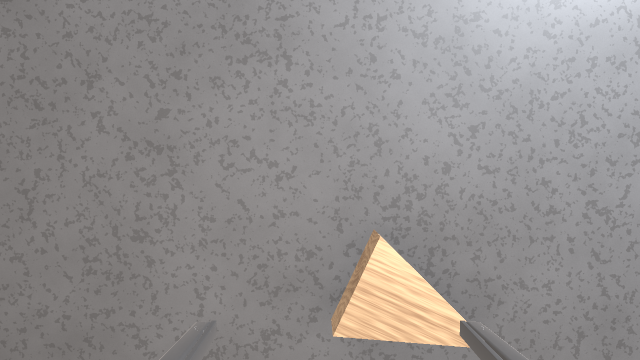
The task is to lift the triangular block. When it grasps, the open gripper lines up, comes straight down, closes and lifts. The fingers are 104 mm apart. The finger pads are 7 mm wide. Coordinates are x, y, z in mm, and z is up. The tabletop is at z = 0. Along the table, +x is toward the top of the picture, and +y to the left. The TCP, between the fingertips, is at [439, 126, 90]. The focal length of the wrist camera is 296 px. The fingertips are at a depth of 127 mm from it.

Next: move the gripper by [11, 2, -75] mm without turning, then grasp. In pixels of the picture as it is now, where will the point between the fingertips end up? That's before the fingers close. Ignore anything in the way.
[326, 252]

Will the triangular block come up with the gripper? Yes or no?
No
